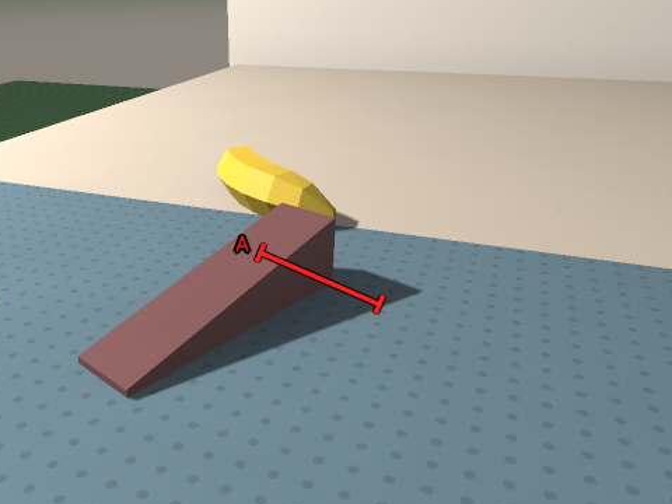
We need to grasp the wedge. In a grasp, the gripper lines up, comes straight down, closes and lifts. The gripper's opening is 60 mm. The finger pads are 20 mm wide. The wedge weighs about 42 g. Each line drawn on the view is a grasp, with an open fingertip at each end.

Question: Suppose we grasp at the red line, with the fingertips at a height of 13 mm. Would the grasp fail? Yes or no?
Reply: Yes
